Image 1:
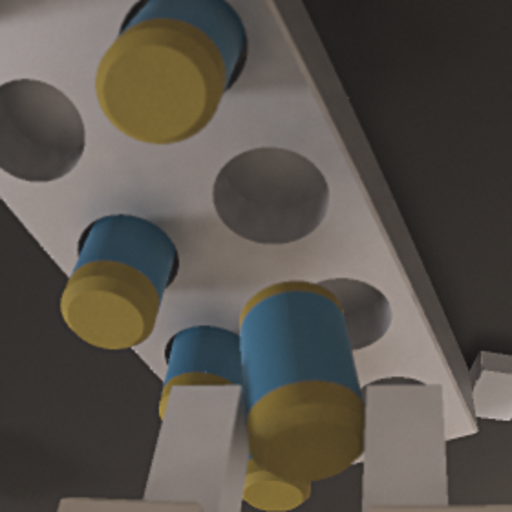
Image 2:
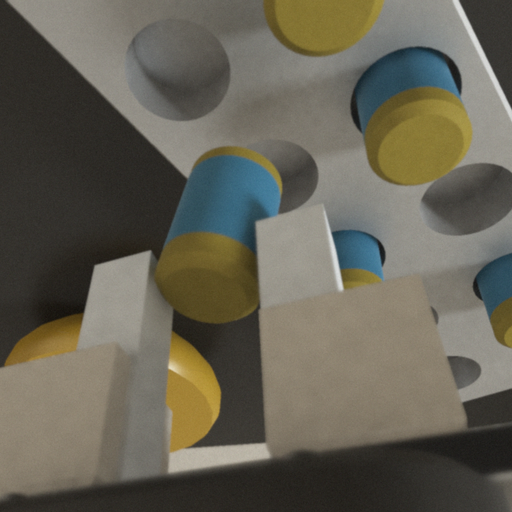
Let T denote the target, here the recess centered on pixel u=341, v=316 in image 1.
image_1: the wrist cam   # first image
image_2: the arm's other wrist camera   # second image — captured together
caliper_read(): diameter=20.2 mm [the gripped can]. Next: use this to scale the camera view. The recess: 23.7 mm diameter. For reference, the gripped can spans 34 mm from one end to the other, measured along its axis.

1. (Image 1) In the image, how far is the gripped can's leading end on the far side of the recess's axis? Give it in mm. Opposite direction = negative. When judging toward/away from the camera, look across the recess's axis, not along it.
-17

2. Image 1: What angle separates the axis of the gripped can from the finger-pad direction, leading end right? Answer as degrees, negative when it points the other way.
-12

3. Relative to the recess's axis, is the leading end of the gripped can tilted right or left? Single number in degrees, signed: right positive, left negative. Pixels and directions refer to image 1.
-9

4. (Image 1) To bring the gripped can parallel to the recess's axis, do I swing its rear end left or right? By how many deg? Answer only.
Left, 9°

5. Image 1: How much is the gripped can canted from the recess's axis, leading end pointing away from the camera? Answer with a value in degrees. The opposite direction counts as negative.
1

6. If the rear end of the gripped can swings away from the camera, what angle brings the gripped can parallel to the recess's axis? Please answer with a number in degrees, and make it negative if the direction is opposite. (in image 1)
1
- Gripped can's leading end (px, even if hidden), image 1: (290, 314)
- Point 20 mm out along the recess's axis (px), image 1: (341, 381)
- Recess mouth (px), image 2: (177, 73)
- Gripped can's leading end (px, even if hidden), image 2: (237, 178)
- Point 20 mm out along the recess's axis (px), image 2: (166, 122)
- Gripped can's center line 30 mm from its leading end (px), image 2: (208, 282)
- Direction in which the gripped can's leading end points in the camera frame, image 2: [0.22, -0.78, 0.59]
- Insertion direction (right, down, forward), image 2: [0.08, -0.76, 0.65]
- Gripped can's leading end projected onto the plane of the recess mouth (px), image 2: (240, 132)
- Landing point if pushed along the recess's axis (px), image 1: (295, 256)
